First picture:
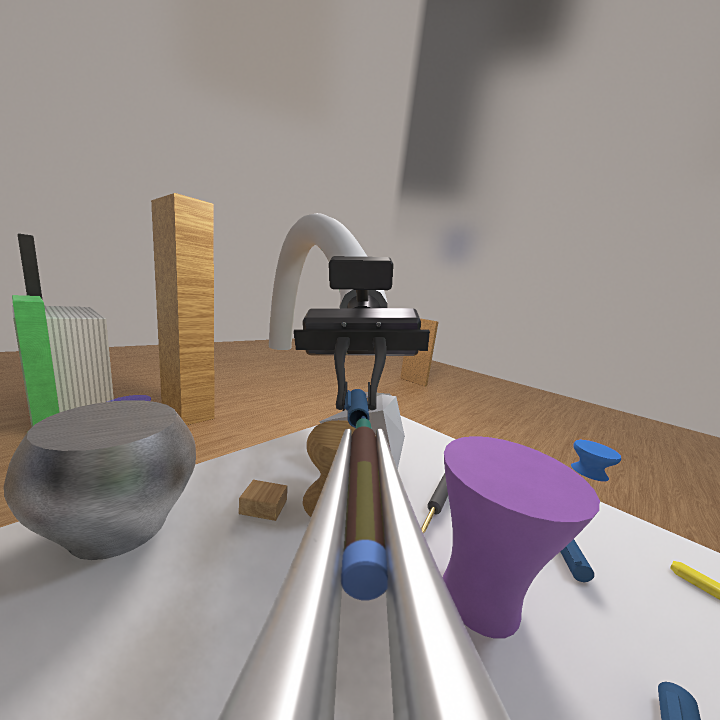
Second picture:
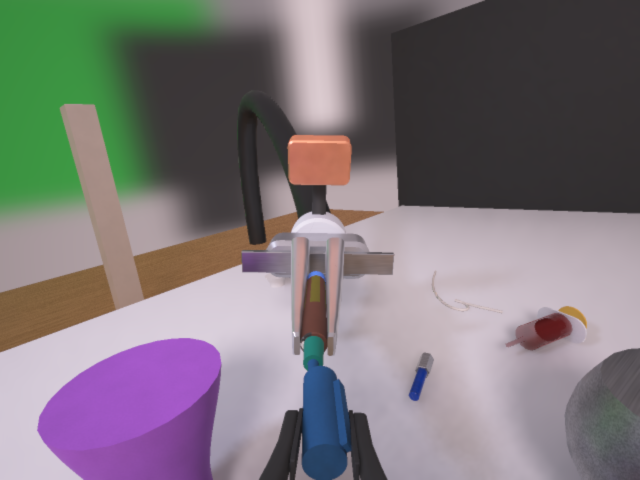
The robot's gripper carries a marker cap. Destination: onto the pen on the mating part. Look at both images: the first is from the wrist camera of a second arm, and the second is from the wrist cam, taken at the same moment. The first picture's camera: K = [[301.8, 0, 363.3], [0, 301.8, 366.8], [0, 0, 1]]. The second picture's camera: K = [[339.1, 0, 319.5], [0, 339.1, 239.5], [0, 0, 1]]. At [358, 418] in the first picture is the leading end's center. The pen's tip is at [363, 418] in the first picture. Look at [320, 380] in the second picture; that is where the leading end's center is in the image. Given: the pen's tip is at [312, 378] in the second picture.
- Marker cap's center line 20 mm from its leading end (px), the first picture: [357, 406]
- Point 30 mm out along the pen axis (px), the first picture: [363, 400]
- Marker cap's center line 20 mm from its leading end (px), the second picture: [322, 418]
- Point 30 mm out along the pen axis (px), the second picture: [310, 440]
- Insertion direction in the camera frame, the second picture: [0.00, -0.25, 0.97]
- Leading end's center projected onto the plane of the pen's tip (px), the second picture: [320, 379]
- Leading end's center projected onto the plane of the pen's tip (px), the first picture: [358, 418]
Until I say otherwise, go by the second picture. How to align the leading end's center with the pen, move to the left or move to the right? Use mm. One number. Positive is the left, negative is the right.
3.1
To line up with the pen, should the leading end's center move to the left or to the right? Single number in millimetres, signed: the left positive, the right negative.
3.1
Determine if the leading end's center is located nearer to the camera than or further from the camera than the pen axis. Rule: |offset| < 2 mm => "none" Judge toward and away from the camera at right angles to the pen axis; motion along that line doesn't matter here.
none
